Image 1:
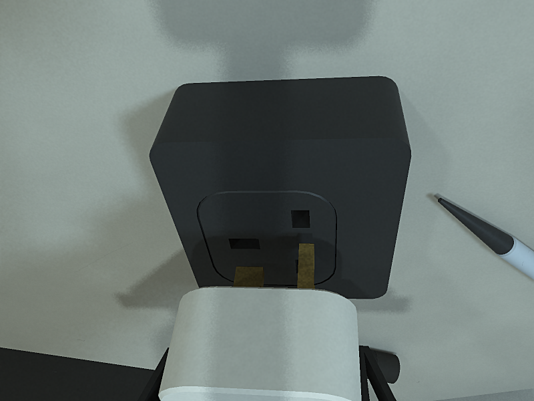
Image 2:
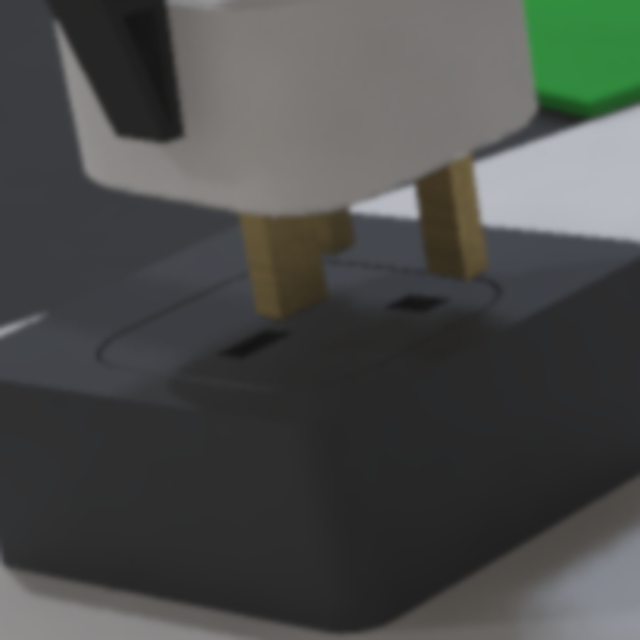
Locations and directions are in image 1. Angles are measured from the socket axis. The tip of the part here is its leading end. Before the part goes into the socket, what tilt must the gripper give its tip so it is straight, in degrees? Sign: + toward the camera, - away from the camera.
-3°
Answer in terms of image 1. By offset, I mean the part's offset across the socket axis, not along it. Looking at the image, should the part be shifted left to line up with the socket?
Yes
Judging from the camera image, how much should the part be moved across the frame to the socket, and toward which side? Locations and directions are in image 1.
2.5 mm toward the left
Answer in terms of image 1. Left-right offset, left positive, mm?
-2.5 mm
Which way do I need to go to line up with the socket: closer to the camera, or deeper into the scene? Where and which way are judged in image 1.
Closer to the camera.
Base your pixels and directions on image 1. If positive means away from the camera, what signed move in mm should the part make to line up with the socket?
-6.2 mm
